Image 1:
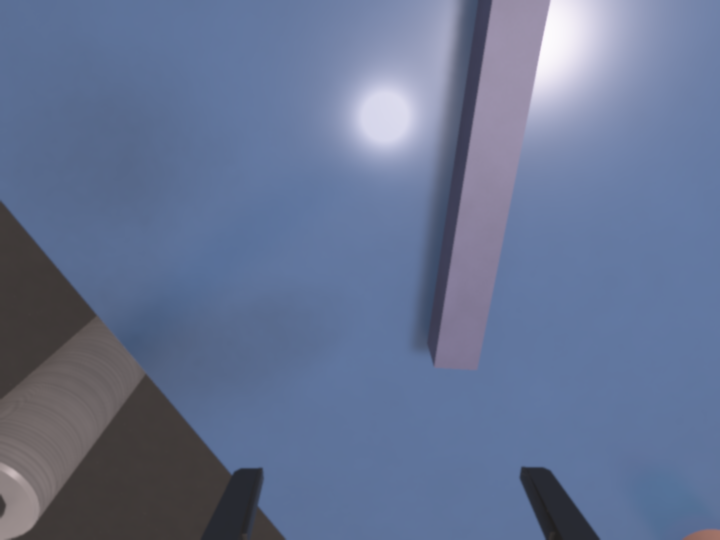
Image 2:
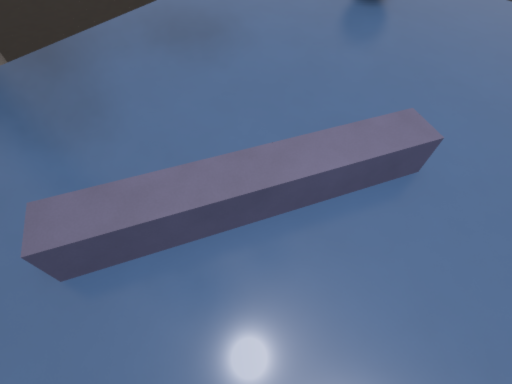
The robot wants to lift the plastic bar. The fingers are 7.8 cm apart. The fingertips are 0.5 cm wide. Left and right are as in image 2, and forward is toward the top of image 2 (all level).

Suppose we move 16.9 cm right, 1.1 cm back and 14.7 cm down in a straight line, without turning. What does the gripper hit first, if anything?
Nothing
